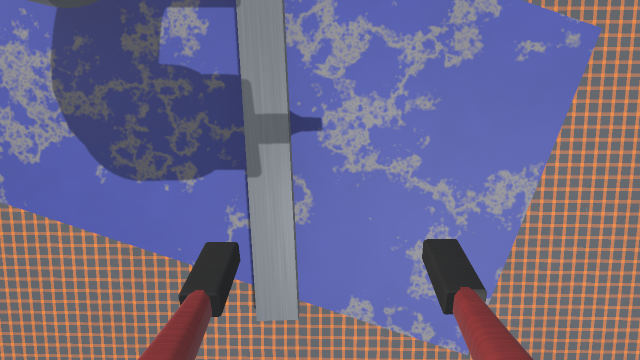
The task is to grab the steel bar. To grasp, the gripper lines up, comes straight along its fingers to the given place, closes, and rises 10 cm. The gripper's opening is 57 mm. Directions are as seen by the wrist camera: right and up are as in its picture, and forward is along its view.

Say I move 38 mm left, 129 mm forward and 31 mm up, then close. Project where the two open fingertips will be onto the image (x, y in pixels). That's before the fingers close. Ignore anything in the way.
[220, 167] and [310, 165]

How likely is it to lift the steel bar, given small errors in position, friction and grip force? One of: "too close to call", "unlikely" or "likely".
likely
